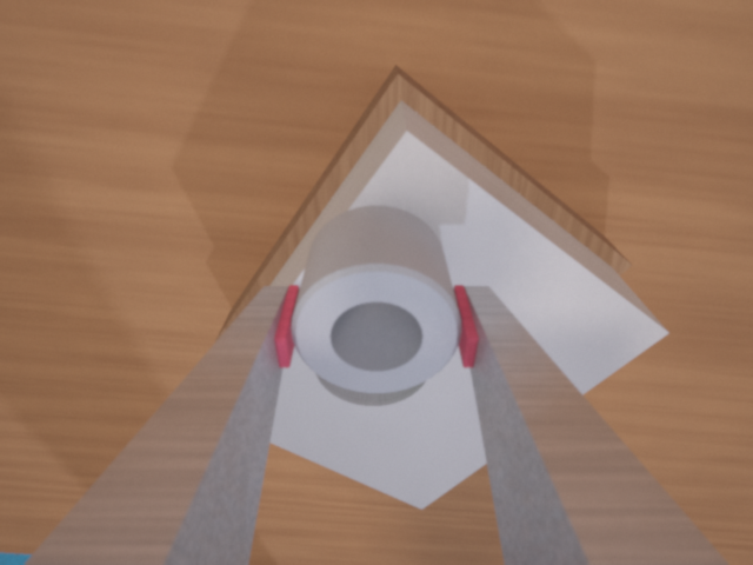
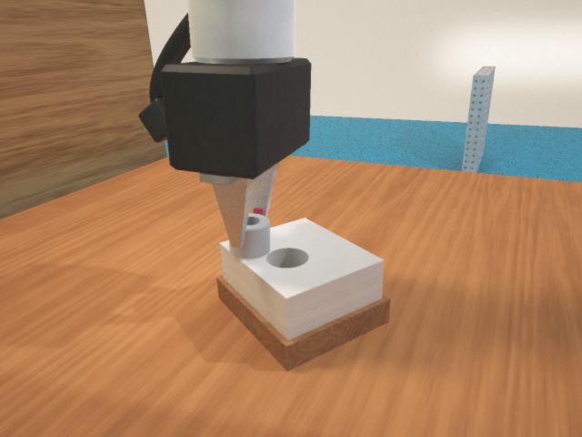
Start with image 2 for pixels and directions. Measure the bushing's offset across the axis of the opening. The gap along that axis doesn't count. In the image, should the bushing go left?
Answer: No

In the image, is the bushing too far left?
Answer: Yes

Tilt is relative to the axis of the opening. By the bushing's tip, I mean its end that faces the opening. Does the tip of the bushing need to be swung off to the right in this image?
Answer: Yes.

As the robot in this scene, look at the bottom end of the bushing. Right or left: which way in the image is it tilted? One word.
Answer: left

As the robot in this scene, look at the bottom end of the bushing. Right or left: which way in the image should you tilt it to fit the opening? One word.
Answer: right

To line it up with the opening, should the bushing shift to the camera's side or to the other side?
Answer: the camera's side

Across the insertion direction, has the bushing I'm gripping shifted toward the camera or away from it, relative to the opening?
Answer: It has shifted away from the camera.

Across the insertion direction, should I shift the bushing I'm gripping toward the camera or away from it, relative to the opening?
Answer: I should shift it toward the camera.
